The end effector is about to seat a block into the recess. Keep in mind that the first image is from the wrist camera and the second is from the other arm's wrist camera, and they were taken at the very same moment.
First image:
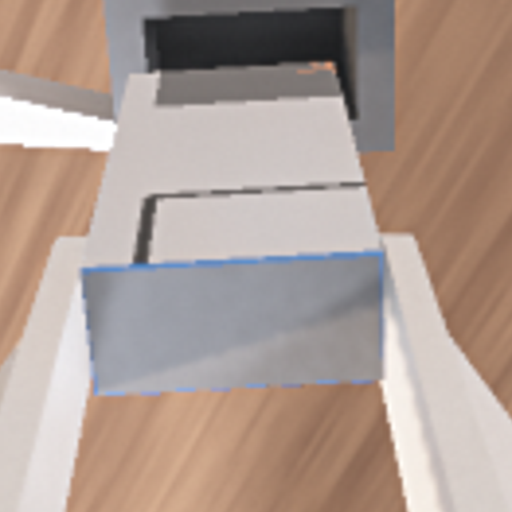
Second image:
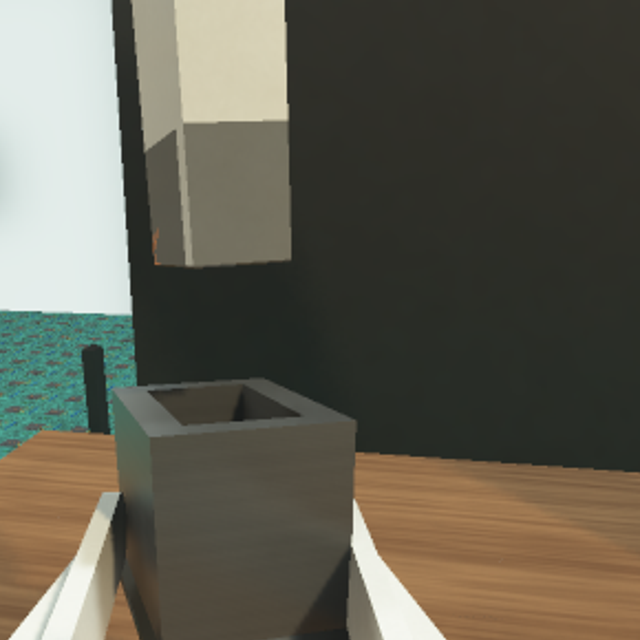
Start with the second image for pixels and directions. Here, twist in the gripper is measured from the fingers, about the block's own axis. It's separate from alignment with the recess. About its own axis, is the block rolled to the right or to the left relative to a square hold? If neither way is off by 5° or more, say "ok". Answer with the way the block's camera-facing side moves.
ok

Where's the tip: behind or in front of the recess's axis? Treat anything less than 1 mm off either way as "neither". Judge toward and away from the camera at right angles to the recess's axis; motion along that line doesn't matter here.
in front

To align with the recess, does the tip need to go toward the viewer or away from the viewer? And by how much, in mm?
3.0 mm away

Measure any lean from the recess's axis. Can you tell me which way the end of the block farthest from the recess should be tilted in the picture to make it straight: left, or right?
Right

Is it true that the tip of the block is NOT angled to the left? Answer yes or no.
yes
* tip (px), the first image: (234, 114)
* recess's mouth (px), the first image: (252, 69)
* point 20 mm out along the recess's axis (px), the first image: (256, 113)
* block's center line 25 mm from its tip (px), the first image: (234, 176)
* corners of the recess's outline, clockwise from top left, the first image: (142, 18), (357, 5), (358, 119), (151, 130)
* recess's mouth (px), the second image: (217, 402)
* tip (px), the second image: (216, 264)
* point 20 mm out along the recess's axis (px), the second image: (213, 269)
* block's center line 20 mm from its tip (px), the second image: (207, 109)
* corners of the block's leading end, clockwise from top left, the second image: (154, 266), (234, 260), (291, 261), (193, 268)
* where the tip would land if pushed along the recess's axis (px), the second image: (220, 405)
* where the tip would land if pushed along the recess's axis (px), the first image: (232, 69)

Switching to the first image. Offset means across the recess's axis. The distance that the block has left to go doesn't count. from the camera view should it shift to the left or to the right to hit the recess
to the right

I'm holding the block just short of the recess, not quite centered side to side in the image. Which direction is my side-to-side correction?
Rightward.
